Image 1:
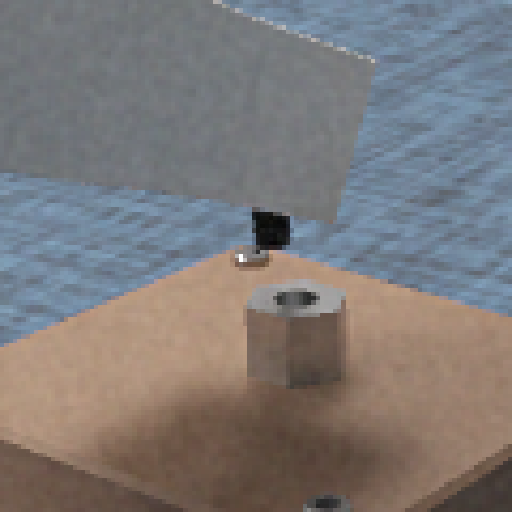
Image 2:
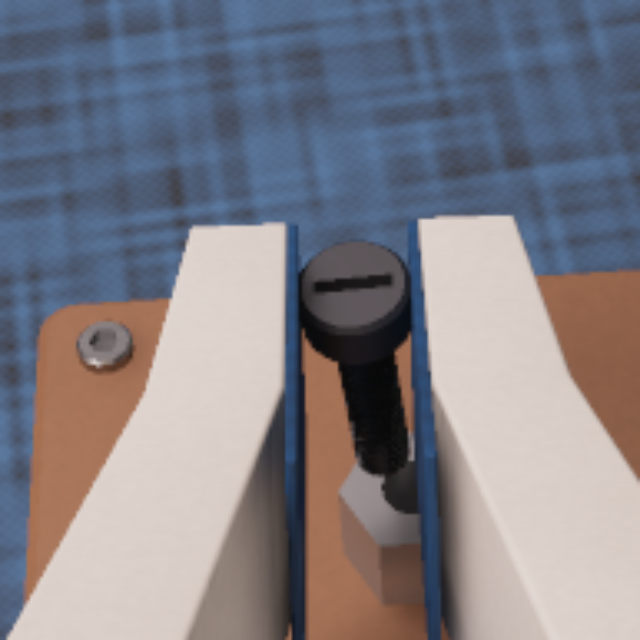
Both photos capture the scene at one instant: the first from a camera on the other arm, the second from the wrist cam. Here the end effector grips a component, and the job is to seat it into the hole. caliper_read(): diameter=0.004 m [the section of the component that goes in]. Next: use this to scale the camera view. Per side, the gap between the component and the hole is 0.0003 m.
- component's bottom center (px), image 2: [383, 454]
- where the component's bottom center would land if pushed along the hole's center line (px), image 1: [275, 296]
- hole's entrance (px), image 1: [296, 298]
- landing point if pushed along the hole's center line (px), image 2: [386, 500]
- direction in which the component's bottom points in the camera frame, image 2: [0.08, 0.69, 0.72]
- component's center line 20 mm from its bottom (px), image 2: [353, 285]
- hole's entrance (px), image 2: [413, 487]
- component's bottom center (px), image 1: [273, 244]
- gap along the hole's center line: 6 mm

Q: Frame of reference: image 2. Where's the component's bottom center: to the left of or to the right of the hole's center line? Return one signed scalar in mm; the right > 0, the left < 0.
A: -2

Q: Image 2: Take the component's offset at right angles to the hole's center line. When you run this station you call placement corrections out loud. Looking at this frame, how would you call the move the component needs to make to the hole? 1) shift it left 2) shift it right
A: 2
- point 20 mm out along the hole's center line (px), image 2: [405, 317]

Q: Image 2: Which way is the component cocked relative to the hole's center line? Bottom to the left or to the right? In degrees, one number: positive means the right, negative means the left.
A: 3.7

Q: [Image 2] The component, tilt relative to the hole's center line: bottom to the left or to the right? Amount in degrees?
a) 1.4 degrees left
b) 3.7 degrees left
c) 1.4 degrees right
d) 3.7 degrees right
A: d
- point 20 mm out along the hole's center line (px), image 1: [291, 109]

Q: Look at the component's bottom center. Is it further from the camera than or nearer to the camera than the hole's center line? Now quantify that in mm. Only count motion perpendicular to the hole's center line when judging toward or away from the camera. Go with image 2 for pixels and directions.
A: nearer, 1 mm

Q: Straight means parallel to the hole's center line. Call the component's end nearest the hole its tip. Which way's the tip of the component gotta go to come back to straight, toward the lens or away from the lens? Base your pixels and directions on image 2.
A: Toward
